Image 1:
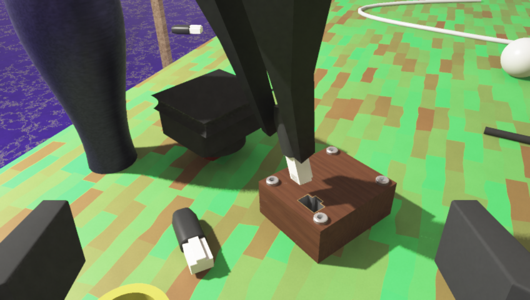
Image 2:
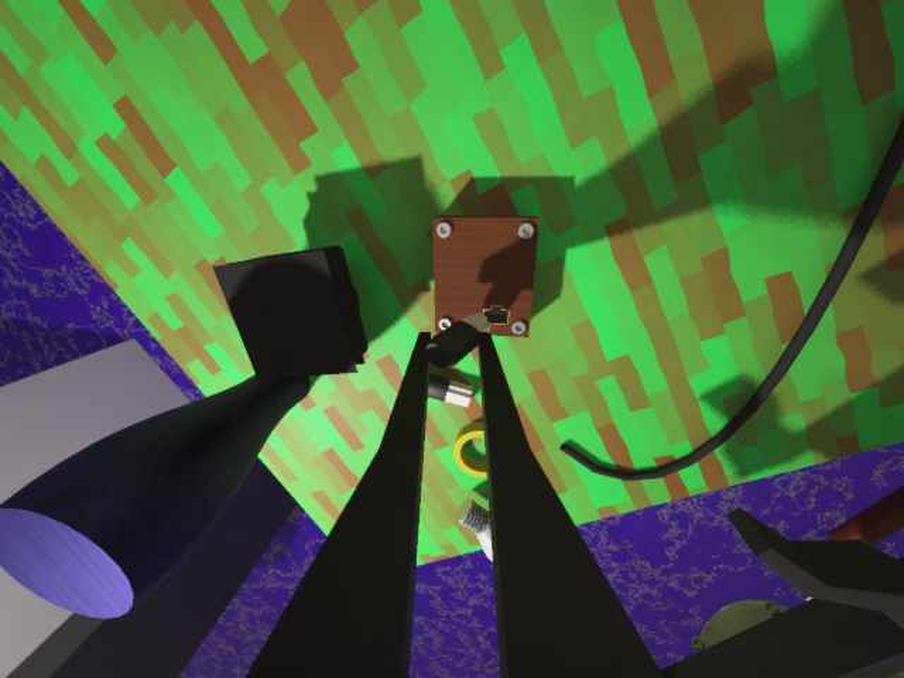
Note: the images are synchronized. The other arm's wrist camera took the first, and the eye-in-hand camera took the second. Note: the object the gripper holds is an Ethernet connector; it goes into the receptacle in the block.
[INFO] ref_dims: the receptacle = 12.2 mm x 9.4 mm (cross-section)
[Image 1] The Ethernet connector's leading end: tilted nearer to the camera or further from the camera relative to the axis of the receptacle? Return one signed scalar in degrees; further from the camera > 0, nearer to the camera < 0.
-14

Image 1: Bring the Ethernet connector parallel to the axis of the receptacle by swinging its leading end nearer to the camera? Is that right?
no

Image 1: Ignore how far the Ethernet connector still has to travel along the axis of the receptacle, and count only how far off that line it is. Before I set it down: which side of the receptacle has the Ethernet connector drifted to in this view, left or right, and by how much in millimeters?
Left, 5 millimeters

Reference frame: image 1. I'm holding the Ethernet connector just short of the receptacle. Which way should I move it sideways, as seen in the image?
Right.

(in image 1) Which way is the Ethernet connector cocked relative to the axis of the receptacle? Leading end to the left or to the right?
right

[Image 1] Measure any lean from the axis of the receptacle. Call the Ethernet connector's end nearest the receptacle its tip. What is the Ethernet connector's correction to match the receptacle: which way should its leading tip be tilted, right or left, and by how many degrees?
Left, 14 degrees

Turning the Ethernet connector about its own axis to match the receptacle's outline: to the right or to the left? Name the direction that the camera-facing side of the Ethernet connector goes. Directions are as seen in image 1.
right

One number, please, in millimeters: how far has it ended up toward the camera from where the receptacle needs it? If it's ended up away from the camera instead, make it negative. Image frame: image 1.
-5 mm

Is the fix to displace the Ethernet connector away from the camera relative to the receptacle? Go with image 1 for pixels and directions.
No
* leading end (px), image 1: (301, 179)
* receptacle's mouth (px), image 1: (310, 203)
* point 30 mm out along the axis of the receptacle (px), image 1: (313, 155)
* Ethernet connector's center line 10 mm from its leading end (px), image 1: (297, 161)
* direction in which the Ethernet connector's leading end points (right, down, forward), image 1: [0.24, 0.92, 0.30]
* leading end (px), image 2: (479, 324)
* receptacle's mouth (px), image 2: (496, 317)
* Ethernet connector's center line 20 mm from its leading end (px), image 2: (460, 338)
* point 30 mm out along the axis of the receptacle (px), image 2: (494, 339)
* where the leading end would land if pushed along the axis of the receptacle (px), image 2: (481, 317)
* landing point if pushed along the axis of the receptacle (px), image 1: (300, 196)

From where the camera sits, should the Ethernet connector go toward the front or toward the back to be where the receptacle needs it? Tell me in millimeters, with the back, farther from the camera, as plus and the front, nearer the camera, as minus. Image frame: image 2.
-1 mm

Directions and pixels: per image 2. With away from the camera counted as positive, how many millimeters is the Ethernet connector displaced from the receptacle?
1 mm
